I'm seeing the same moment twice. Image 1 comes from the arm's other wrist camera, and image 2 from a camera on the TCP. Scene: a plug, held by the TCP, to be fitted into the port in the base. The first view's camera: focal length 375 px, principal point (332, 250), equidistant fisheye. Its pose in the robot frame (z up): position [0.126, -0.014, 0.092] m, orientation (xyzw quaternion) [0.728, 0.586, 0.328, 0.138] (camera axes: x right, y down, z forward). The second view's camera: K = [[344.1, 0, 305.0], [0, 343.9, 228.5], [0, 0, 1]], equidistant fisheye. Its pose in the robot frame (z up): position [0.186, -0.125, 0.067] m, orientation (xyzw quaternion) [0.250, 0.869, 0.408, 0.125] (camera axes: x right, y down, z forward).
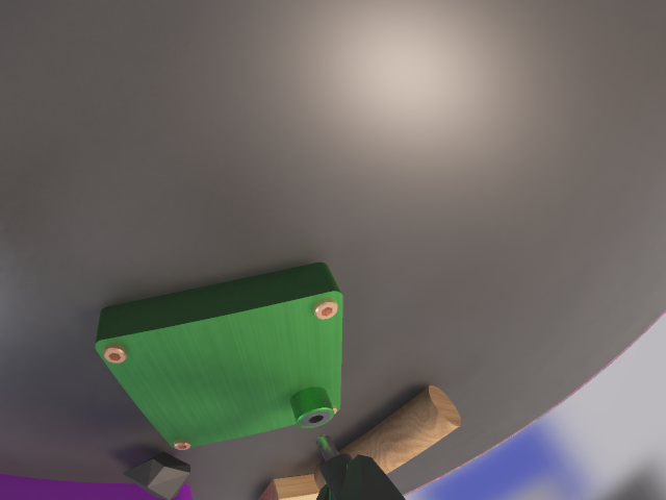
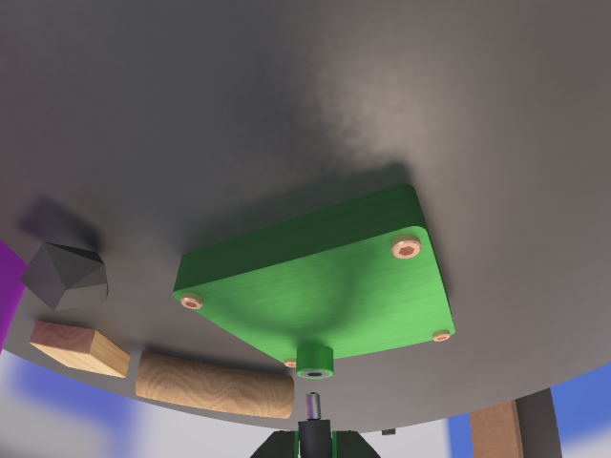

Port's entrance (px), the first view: (316, 419)
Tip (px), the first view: (321, 437)
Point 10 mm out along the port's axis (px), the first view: (324, 442)
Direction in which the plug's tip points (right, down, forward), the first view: [-0.43, -0.54, 0.73]
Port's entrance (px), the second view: (314, 374)
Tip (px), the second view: (312, 392)
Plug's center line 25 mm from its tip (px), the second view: (316, 456)
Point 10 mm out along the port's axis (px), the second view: (314, 399)
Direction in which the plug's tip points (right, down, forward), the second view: [-0.06, -0.83, 0.56]
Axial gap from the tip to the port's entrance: 7 mm
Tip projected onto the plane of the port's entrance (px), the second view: (312, 374)
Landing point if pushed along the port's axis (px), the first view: (315, 420)
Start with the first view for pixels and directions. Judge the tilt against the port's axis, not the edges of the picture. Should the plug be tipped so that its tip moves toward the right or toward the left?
Its tip should move toward the right.
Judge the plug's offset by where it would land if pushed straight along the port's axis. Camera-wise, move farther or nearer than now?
Nearer
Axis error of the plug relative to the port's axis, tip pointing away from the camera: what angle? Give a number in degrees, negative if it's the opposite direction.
1
